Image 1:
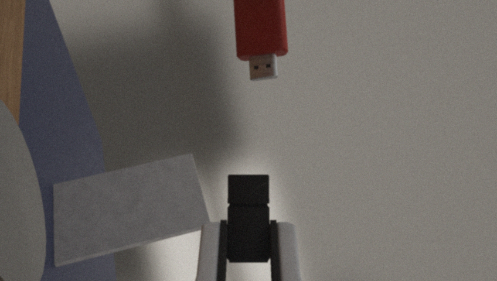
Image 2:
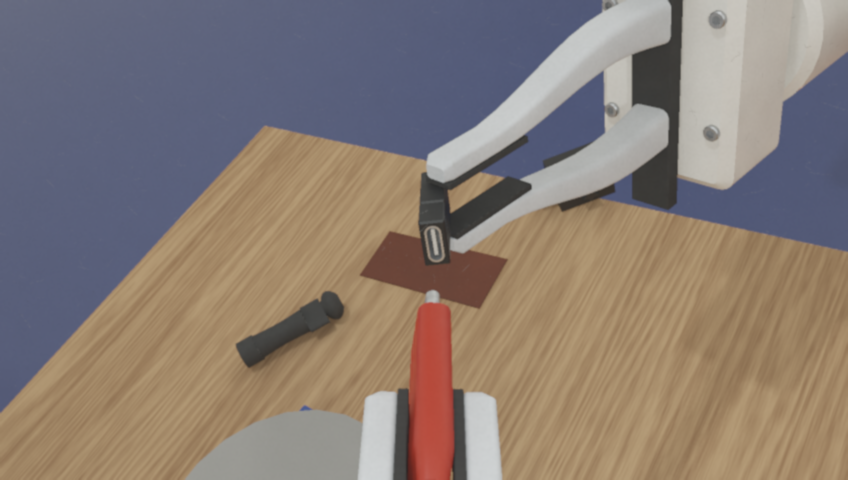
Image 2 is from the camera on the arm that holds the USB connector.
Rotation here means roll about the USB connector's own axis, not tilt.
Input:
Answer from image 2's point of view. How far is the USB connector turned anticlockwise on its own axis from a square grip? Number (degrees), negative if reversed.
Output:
-7
